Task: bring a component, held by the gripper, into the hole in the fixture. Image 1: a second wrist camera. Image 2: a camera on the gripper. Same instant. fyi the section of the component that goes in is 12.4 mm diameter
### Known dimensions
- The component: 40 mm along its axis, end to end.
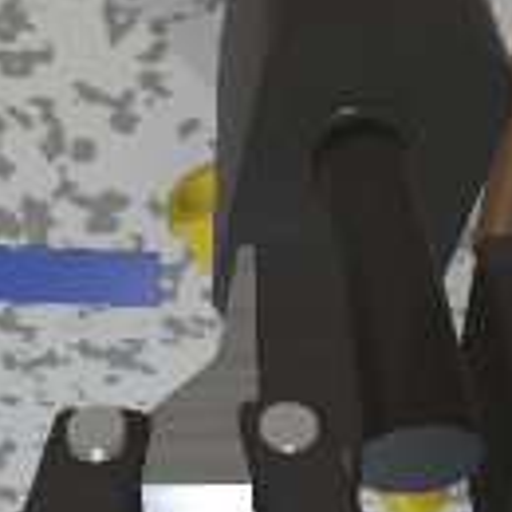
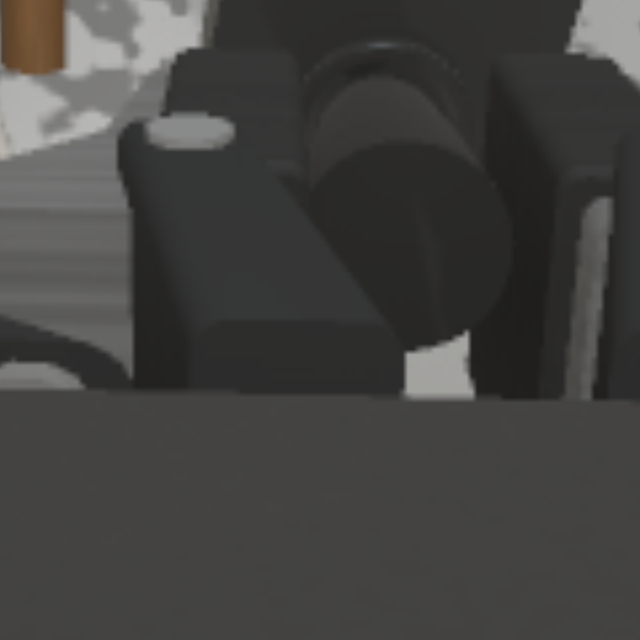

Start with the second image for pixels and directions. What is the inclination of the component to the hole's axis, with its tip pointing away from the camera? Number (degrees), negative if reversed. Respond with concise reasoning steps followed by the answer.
If it were straight, the component would be seen about 19° from end-on
It's seen about 10° from end-on
Its tail end leans 19 - 10 = 9° closer to the camera, so its tip points farther from the camera
Answer: 9
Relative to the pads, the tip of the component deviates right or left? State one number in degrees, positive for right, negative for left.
3
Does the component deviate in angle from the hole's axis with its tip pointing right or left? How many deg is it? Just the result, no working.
0 degrees
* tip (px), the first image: (364,168)
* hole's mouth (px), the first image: (361,164)
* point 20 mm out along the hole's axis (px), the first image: (377,273)
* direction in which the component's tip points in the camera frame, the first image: [-0.05, -0.77, 0.64]
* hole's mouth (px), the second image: (381,132)
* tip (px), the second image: (379,137)
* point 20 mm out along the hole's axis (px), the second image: (403,218)
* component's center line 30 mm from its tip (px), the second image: (395,212)
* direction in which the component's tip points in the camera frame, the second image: [0.08, -0.22, 0.97]
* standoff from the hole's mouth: 1.0 mm
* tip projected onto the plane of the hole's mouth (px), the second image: (378,134)
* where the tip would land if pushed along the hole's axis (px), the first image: (363,163)
